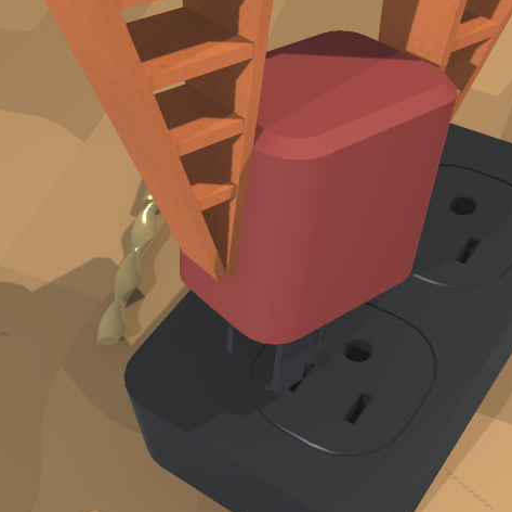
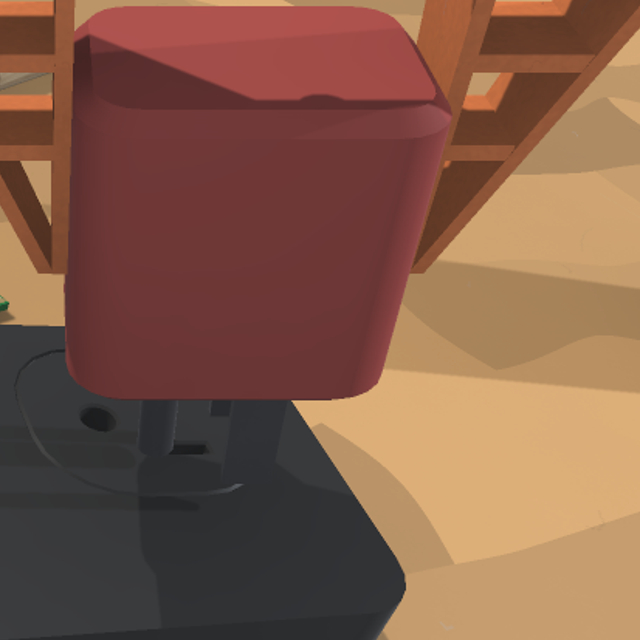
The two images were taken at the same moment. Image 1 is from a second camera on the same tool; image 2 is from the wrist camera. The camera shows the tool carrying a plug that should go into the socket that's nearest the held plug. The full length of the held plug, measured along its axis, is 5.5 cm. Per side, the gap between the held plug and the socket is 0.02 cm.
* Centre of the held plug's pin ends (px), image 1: [284, 354]
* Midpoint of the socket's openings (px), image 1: [341, 371]
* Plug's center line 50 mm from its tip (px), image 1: [317, 109]
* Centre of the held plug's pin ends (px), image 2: [199, 447]
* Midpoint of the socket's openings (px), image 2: [137, 417]
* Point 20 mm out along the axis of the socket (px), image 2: [181, 298]
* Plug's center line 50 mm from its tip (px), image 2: [247, 98]
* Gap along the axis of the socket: 3.3 mm
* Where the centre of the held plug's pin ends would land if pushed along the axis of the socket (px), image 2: [191, 465]
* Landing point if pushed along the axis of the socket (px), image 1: [284, 363]

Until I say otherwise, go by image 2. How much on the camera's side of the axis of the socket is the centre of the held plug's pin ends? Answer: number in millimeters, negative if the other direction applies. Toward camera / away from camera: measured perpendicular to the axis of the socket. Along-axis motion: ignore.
5.8

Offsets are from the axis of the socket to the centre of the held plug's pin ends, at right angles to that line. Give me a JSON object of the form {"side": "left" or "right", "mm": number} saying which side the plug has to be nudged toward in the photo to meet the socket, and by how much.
{"side": "left", "mm": 9.2}

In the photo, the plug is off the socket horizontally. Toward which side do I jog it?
The left side

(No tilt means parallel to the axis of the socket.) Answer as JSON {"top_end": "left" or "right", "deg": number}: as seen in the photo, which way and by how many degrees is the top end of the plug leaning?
{"top_end": "left", "deg": 11}

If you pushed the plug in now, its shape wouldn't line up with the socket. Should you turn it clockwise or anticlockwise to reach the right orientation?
Turn it anticlockwise.

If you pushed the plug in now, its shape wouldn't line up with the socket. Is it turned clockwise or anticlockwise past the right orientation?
It's turned clockwise past it.

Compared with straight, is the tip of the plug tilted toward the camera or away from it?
The tip is tilted 8° away from the camera.

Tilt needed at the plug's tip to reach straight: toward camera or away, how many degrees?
Toward, 8°

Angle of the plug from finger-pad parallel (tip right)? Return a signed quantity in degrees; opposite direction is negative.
0

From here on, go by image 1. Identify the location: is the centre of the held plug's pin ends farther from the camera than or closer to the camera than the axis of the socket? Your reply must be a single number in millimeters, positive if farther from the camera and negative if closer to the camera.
1.5

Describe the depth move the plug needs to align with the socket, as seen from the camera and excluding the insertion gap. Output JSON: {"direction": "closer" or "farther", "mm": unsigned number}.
{"direction": "closer", "mm": 1.5}

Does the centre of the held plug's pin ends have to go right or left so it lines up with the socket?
Right

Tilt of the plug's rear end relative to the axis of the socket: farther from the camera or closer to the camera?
Farther
